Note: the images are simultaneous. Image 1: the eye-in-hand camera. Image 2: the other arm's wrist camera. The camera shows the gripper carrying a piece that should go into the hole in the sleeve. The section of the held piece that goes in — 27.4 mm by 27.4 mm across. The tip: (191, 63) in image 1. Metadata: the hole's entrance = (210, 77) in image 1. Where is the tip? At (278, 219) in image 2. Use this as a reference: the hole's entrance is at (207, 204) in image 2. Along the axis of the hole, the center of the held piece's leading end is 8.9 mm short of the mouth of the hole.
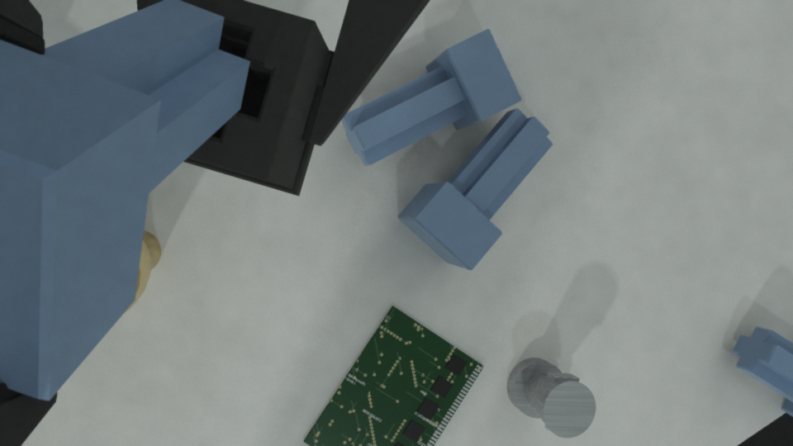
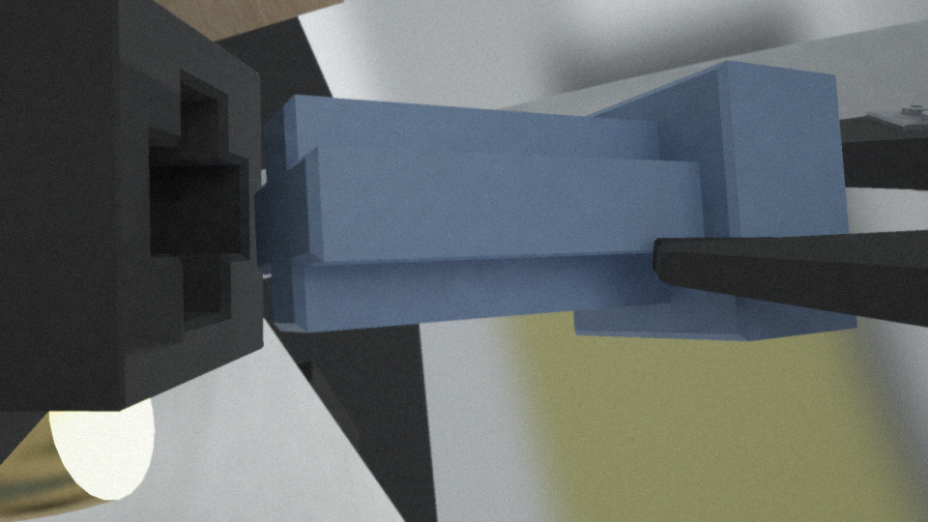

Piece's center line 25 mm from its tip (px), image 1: (136, 98)
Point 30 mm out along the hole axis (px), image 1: (161, 41)
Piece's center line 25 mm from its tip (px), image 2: (460, 218)
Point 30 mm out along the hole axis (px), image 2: (452, 202)
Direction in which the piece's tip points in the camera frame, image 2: [-0.88, 0.03, -0.47]
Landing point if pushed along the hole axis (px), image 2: (205, 219)
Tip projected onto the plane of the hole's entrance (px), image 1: (204, 72)

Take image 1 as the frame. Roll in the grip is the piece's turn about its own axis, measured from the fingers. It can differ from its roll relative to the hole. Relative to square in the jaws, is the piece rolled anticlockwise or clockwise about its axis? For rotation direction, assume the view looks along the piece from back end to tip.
Clockwise

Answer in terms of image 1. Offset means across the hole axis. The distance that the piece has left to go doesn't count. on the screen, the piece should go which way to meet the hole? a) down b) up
a

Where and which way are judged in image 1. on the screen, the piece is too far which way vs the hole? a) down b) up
b

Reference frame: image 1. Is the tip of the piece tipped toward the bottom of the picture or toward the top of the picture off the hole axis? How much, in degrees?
Up, 30°

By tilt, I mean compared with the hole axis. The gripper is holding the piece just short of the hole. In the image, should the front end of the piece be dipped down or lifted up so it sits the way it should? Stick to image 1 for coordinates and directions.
down

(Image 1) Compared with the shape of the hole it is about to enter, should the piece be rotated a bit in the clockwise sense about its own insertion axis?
No

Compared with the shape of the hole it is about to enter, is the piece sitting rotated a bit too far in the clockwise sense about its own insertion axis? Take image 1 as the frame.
Yes

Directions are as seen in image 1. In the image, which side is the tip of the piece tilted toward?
Right

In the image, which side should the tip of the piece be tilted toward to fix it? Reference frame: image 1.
Left

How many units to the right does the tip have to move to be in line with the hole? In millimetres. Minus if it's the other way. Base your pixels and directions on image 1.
1.6

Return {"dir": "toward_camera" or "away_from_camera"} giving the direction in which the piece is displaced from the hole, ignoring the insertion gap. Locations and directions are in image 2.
{"dir": "toward_camera"}

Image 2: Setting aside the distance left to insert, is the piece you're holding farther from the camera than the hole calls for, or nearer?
Nearer
